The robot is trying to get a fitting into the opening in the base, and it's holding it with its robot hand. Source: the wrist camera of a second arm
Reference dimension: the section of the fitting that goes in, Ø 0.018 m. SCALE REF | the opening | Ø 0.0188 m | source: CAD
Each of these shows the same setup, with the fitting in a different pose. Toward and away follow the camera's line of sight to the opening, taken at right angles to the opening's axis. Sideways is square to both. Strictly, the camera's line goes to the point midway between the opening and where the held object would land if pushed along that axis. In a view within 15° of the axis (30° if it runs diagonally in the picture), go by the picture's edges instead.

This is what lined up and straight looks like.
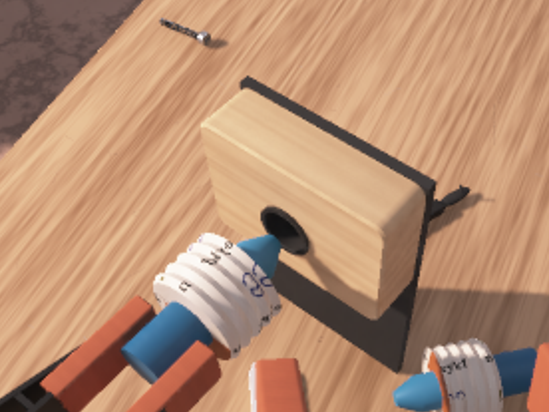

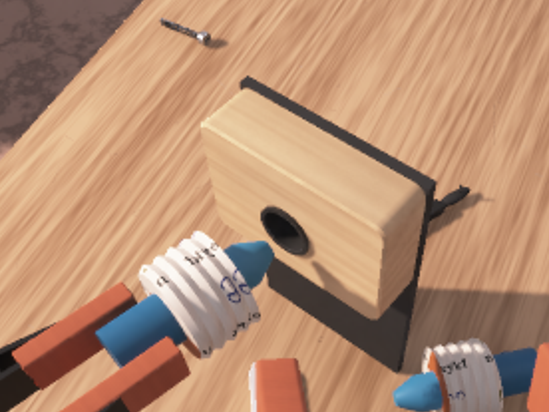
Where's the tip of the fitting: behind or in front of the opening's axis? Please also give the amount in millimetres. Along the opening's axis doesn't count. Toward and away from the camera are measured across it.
0.1 mm in front
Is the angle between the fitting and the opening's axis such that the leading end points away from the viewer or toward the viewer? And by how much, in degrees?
6 degrees toward
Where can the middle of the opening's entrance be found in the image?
[283, 232]
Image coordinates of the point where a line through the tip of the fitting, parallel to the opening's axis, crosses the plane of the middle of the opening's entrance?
[284, 233]

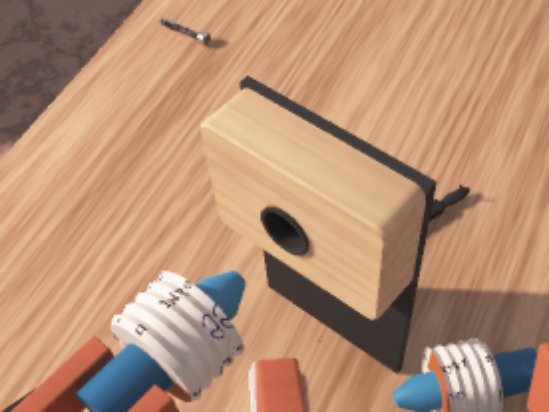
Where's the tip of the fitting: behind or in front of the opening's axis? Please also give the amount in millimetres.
0.1 mm in front
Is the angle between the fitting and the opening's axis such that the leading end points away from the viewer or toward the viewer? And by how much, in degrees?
0 degrees
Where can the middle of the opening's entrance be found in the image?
[283, 232]
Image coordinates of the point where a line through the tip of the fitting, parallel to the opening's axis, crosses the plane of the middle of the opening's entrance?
[284, 233]

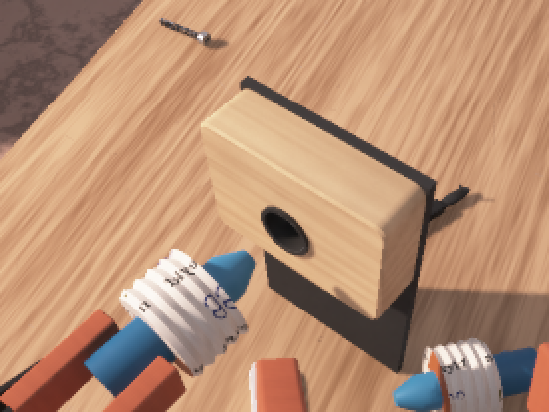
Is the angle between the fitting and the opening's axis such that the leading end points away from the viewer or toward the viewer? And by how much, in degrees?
7 degrees toward
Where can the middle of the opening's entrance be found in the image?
[283, 232]
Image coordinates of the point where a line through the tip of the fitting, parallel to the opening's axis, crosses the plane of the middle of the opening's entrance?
[278, 228]

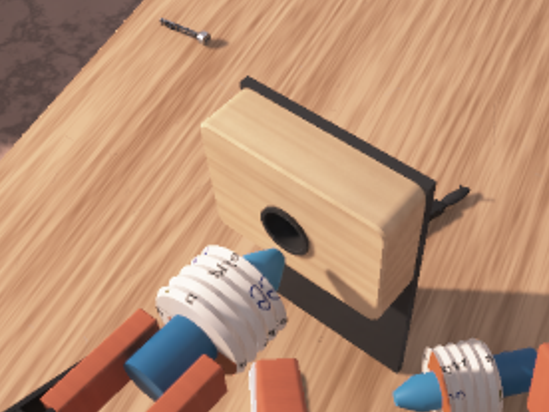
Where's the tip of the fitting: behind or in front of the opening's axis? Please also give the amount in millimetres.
2.8 mm in front
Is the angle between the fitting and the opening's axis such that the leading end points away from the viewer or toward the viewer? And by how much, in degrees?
3 degrees away
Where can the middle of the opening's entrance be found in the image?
[283, 232]
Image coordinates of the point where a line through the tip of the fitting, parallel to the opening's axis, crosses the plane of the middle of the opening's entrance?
[294, 239]

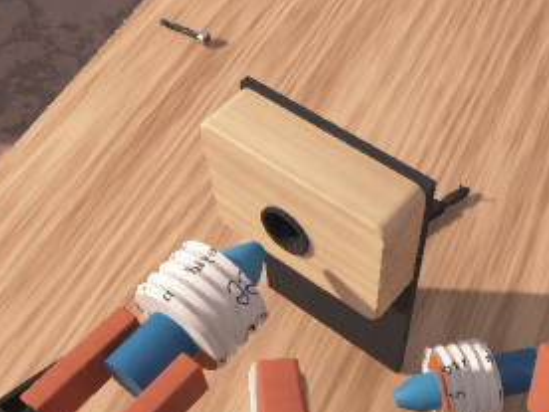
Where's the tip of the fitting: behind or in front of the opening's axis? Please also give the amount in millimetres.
2.4 mm in front
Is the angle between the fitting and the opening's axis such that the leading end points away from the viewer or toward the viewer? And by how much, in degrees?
1 degree away
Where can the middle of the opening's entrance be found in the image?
[283, 232]
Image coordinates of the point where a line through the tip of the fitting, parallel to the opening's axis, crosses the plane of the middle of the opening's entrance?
[281, 226]

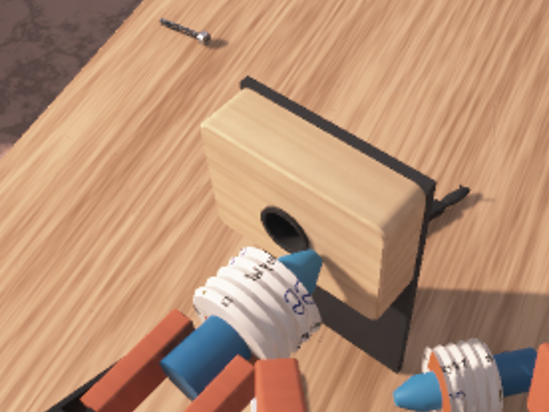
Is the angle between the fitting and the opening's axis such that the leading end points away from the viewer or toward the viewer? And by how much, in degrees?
1 degree toward
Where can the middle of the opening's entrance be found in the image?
[283, 232]
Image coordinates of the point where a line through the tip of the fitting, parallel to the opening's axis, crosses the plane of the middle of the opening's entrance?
[317, 255]

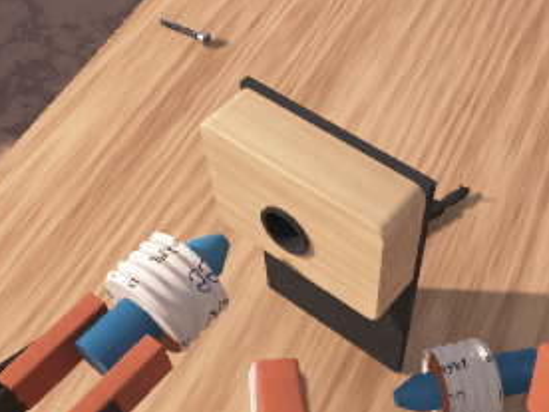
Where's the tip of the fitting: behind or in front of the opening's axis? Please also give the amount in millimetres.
19.5 mm behind
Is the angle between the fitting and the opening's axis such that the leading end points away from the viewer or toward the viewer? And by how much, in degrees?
1 degree away
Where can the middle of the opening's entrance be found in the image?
[283, 232]
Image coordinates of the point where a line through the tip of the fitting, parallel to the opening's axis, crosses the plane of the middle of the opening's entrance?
[243, 221]
